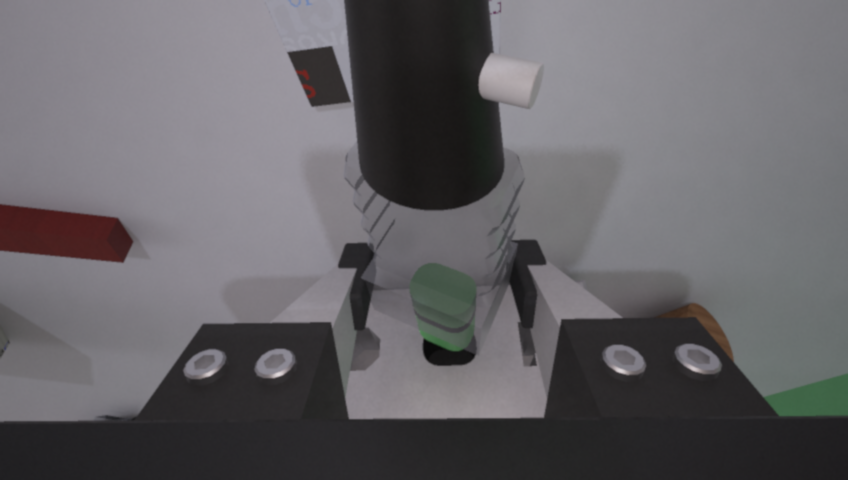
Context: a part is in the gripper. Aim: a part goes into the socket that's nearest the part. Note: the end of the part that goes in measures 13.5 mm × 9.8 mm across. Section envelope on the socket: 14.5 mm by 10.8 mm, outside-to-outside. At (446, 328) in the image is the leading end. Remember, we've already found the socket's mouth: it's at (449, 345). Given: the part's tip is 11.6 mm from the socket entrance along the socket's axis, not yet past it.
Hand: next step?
Twist the part 26° anticlockwise, as seen from its back end. Then slide it straight in.

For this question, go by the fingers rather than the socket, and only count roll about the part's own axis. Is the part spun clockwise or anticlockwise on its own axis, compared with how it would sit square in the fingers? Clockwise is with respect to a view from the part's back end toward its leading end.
Clockwise
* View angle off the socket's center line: 20°
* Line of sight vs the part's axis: 22°
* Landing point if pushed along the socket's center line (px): (448, 344)
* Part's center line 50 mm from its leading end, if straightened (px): (434, 198)
